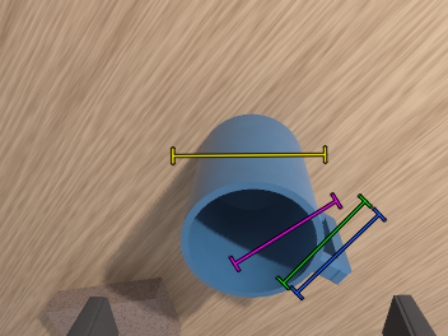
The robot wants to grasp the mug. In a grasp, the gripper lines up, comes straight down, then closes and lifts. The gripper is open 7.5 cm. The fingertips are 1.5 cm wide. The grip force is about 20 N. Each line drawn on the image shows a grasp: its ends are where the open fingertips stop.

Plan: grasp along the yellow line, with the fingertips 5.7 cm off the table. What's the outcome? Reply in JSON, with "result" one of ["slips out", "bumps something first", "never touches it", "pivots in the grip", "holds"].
{"result": "slips out"}
